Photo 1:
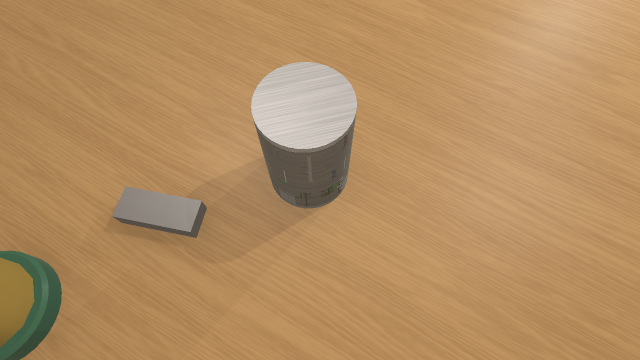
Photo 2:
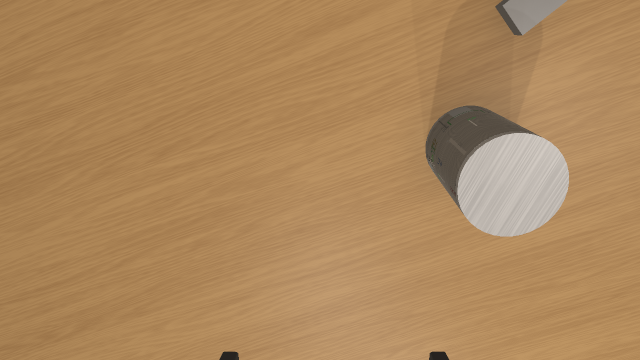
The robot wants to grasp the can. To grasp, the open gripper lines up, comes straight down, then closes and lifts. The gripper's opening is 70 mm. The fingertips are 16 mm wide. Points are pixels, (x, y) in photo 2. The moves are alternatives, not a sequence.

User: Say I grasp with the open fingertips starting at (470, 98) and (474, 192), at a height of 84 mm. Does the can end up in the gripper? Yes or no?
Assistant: No

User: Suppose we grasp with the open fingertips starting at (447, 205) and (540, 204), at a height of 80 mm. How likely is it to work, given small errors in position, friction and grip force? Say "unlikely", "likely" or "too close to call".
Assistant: too close to call
